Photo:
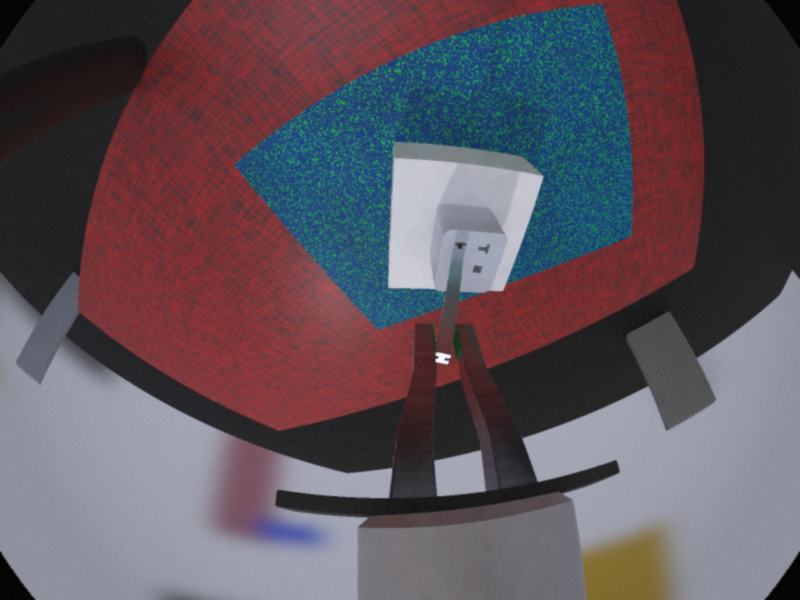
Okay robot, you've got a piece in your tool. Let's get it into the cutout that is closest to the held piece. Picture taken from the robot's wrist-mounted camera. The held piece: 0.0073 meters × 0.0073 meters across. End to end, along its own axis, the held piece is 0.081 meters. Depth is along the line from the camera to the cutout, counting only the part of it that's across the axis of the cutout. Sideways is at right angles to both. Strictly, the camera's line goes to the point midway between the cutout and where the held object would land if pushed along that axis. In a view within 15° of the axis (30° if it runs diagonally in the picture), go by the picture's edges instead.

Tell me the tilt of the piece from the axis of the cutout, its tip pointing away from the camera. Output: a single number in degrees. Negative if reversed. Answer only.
6
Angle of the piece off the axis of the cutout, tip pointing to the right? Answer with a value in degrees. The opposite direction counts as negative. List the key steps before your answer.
Tip at [457, 253]
50 mm back along its center line: [449, 308]
If it were straight, that would be at [473, 310]
The difference has a component of 22.5 px to the left
At about 1.91 px/mm, that's 22.5 / 1.91 = 11.8 mm
Its rear end leans asin(11.8 / 50) = 14° that way, so its tip points to the right
=> 14
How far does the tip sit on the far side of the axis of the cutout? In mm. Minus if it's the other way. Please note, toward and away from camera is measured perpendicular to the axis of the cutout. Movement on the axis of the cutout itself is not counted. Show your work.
Tip at [457, 253], cutout at [460, 247]
Gap along the axis ≈ 3.4 mm
Pushed straight in, it lands at [457, 249]
Its miss has a component of 1.5 px further from the camera
Scale that way ≈ 1.22 px/mm
Offset = 1.5 / 1.22 = 1.2 mm
=> 1.2
